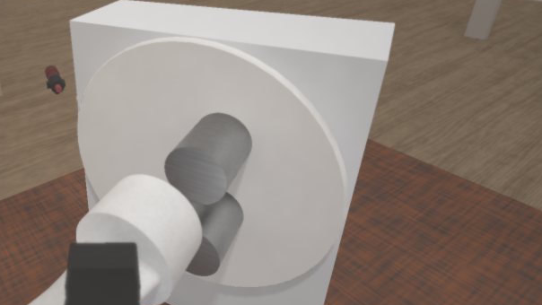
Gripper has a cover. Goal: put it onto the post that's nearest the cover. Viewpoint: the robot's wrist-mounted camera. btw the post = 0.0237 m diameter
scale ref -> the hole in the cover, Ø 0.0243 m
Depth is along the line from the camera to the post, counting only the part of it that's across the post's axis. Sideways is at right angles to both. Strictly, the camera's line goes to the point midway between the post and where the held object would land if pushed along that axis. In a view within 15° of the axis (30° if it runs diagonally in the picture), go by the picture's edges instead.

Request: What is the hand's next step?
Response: Shift the cover 2 mm right and 5 mm towards the camera. Then slide it straight on.
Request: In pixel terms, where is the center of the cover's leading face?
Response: (155, 217)
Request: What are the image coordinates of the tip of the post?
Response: (194, 176)
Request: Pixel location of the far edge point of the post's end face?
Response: (179, 194)
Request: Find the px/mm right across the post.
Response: 2.9
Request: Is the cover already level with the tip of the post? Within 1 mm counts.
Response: no
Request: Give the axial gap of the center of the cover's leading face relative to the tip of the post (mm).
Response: 22 mm
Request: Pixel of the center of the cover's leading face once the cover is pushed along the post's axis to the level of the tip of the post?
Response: (184, 180)
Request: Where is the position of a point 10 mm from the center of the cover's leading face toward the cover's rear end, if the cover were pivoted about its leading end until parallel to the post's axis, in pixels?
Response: (139, 236)
